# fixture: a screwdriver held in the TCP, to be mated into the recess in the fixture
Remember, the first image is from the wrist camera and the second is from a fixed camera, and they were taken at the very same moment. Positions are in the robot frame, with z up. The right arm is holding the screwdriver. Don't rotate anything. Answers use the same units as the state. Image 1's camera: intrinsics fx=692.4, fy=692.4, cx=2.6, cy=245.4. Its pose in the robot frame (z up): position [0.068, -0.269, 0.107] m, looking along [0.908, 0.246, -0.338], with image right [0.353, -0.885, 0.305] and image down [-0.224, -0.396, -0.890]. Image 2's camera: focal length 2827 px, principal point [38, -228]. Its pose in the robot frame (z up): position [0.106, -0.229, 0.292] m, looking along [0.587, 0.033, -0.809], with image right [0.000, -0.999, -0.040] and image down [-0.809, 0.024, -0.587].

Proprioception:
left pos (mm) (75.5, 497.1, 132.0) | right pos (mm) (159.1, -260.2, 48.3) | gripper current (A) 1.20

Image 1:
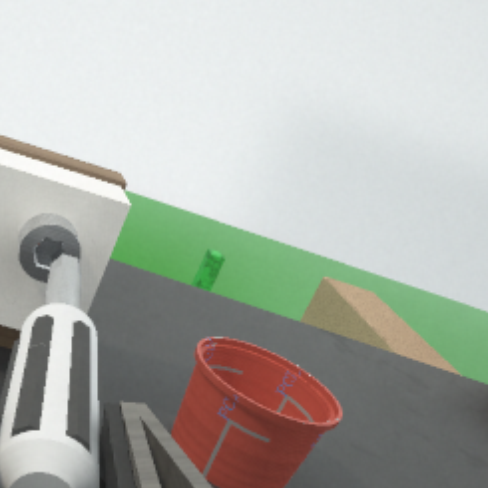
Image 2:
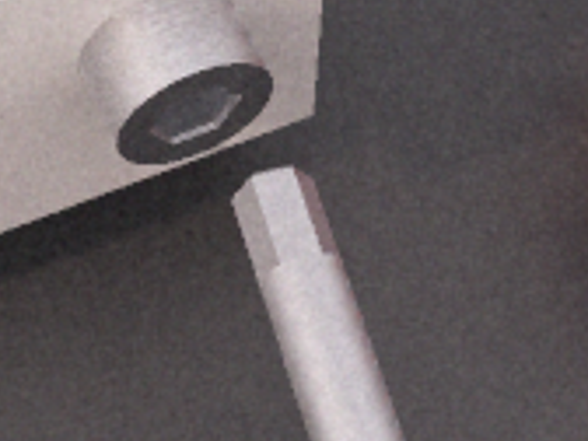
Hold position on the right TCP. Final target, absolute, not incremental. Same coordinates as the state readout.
(159.1, -260.2, 48.3)
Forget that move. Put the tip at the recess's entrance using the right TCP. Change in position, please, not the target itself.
(8.6, 7.0, -1.4)
